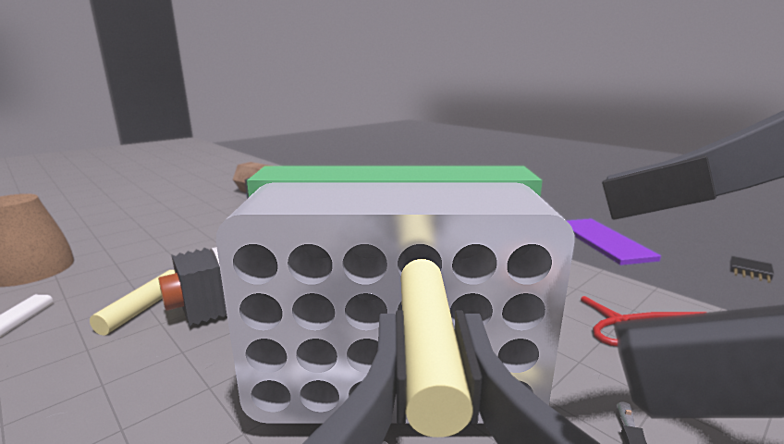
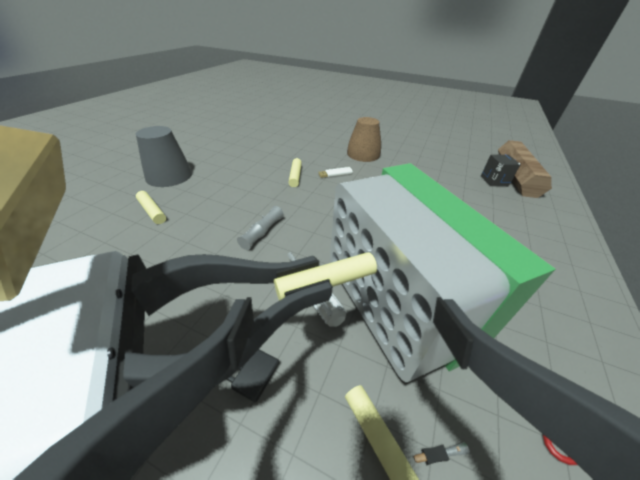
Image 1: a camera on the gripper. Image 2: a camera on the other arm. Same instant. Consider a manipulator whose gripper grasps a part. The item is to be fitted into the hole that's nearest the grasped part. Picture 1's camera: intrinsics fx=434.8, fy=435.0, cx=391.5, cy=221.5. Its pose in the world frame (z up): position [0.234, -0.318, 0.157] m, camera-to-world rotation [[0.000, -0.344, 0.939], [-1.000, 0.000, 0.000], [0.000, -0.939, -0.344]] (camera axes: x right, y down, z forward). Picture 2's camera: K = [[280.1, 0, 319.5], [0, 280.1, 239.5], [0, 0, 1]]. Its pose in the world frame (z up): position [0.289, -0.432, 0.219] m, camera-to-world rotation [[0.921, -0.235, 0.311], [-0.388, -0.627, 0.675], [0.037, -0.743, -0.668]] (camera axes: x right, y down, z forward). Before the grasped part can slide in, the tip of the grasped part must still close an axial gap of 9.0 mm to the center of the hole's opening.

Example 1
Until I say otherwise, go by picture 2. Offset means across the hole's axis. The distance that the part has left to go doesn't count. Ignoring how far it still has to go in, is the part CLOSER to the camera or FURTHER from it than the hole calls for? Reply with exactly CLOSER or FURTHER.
FURTHER
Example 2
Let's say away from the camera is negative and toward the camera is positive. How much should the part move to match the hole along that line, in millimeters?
+0.7 mm
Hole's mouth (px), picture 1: [419, 264]
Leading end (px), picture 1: [421, 277]
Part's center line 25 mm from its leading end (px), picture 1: [426, 315]
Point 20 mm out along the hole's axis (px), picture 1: [423, 290]
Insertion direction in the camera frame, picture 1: [0.00, -0.34, 0.94]
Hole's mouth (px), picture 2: [382, 259]
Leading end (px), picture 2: [370, 263]
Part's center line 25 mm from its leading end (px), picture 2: [336, 273]
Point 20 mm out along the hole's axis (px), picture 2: [356, 266]
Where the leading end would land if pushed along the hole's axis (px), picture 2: [382, 259]
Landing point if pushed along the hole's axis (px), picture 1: [419, 266]
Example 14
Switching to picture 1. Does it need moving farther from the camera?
No.
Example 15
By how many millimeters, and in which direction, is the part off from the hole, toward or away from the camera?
0.8 mm away from the camera
